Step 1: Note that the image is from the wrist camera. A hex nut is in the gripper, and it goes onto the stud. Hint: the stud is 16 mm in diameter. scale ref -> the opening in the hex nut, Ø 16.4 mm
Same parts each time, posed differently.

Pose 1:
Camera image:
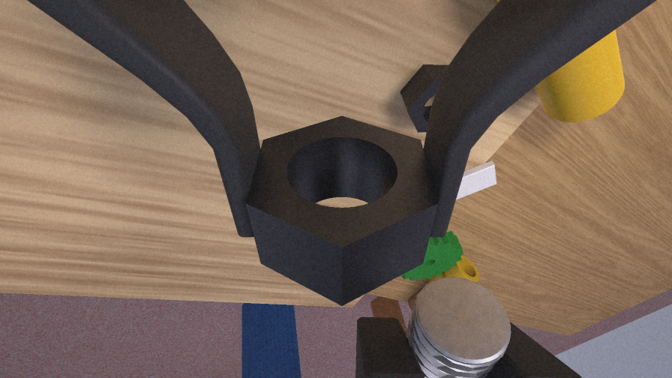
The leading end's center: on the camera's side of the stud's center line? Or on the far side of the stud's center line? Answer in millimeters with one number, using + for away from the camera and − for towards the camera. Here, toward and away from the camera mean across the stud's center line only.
5
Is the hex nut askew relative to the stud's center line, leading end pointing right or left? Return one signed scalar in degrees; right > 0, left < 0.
1.4
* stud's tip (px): [463, 314]
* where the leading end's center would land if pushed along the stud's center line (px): [341, 255]

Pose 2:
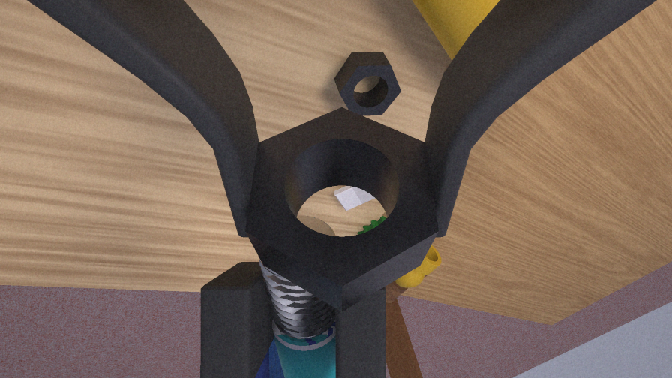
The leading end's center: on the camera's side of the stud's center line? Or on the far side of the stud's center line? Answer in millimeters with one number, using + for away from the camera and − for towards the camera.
-3
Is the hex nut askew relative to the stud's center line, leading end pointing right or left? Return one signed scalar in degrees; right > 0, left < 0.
1.7
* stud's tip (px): [297, 242]
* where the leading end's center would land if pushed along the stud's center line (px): [342, 251]

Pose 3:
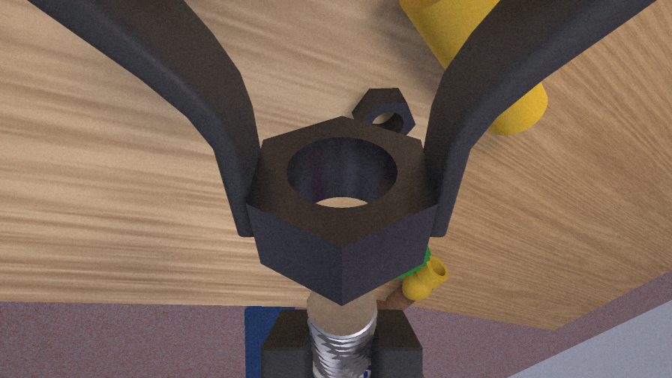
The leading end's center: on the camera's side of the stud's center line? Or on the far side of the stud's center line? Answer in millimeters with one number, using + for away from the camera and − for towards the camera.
0
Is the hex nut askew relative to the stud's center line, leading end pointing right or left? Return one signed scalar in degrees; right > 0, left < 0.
0.0
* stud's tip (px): [341, 304]
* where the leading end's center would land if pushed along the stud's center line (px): [341, 304]

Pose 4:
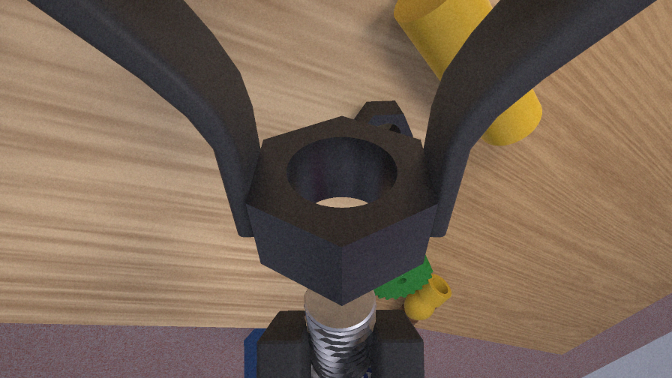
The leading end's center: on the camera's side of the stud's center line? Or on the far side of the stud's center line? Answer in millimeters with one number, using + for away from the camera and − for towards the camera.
-2
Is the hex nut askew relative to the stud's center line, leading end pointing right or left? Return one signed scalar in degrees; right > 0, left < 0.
-0.5
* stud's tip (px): [339, 297]
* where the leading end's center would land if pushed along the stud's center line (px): [342, 304]

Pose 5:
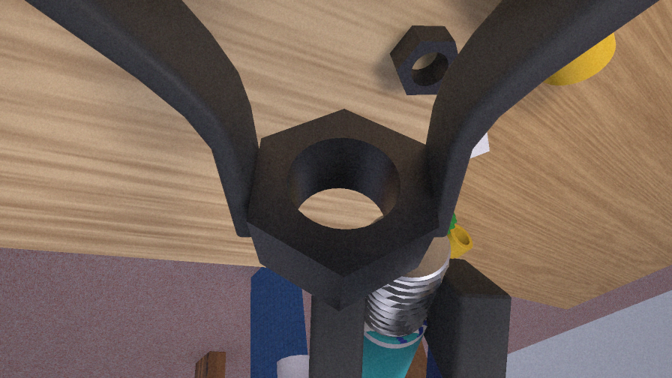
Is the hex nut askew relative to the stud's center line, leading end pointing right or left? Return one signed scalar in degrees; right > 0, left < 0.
-3.3
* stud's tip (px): [407, 241]
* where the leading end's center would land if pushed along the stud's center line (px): [339, 236]
